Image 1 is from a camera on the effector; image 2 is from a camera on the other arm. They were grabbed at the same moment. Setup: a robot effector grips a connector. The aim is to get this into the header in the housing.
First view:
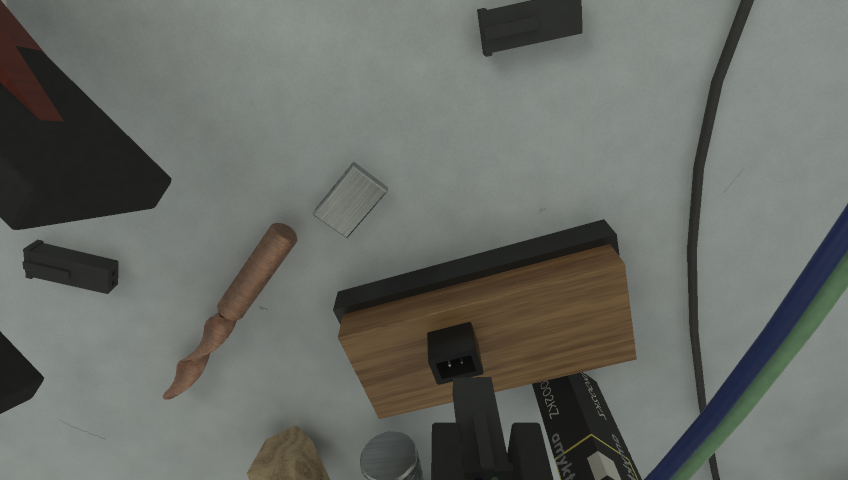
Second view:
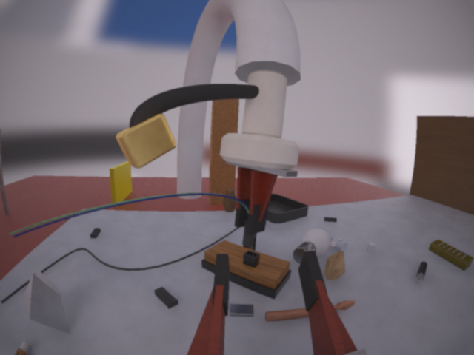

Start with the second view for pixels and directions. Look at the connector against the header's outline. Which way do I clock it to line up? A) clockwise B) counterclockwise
B
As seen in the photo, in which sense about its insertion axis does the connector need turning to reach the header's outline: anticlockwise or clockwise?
anticlockwise
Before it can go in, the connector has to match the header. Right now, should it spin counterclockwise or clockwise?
counterclockwise
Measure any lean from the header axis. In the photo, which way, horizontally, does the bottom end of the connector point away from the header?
Left
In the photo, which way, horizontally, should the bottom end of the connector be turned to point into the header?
Right
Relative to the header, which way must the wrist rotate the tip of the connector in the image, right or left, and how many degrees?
Right, 3 degrees
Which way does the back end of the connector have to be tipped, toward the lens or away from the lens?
Toward the lens
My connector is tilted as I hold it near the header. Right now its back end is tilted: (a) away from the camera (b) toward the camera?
a
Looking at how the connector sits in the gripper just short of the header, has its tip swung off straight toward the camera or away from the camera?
Its tip has swung 5° toward the camera.
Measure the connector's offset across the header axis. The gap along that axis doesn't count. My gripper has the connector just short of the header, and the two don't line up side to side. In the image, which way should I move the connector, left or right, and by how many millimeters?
Right, 5.5 mm
